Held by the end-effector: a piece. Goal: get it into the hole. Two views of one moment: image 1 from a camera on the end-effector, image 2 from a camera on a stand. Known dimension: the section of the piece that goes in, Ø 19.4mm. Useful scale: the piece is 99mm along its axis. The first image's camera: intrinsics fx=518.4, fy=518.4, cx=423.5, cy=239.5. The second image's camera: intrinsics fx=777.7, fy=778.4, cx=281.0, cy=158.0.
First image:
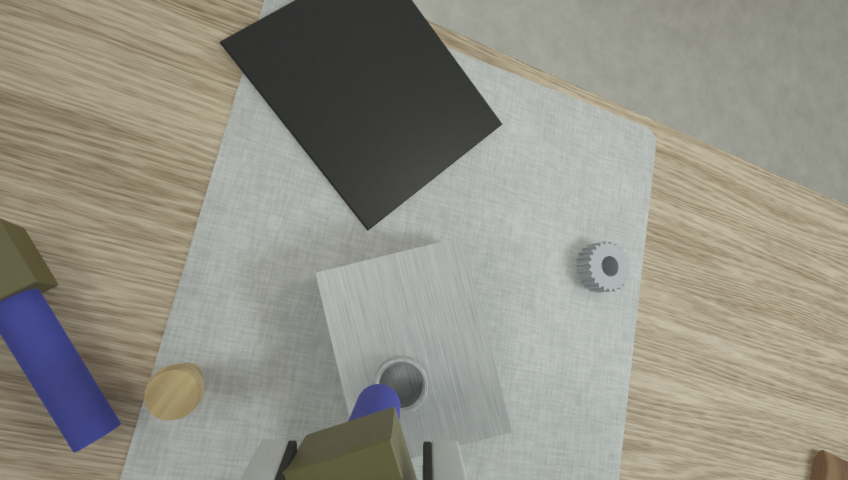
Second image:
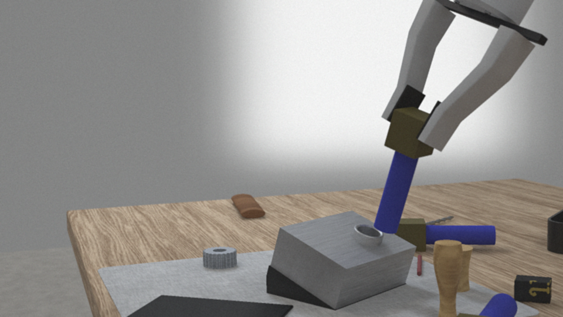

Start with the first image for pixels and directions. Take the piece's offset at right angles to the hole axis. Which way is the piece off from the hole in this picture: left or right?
left
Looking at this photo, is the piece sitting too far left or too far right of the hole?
It's sitting too far left.
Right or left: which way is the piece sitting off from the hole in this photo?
left
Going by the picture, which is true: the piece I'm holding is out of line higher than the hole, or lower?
lower
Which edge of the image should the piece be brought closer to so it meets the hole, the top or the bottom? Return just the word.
top
